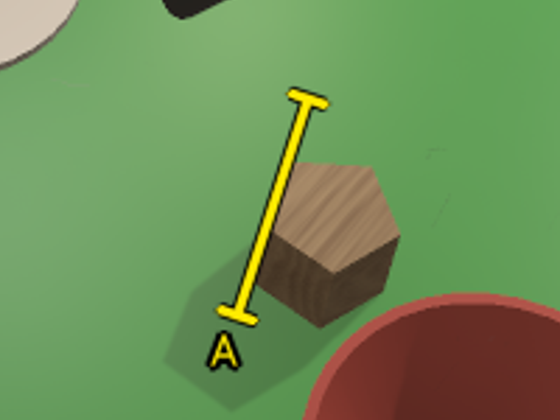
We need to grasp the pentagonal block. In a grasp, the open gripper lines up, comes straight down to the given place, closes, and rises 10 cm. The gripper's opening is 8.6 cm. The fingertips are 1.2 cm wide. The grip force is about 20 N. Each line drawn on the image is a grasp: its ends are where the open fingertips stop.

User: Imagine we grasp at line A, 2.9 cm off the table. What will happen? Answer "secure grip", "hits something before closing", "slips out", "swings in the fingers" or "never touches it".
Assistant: secure grip
